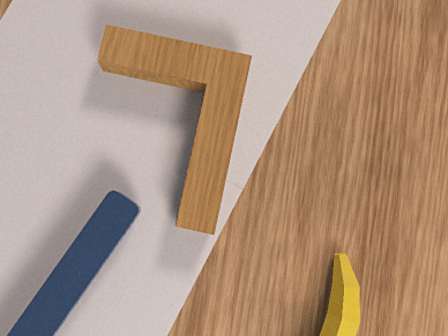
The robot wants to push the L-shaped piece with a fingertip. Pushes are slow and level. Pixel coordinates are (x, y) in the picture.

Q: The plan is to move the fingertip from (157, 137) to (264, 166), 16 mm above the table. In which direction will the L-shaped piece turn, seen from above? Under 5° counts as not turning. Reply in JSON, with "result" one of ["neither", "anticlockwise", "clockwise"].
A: {"result": "anticlockwise"}
